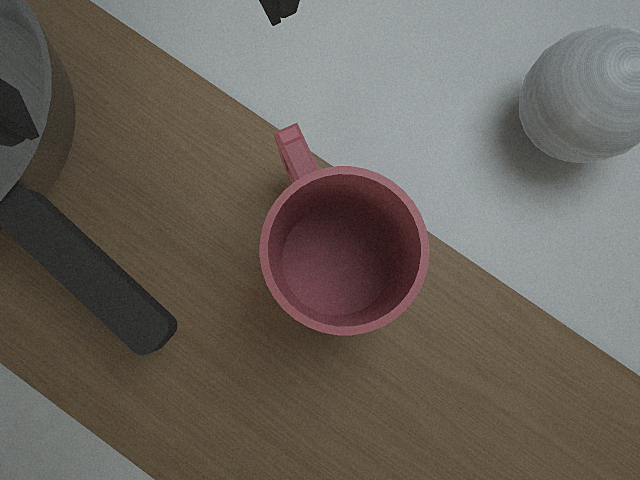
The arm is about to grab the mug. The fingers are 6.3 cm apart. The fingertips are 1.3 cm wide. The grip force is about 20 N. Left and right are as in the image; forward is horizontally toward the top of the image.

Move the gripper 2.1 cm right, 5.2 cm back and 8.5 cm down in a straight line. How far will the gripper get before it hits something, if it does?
All the way
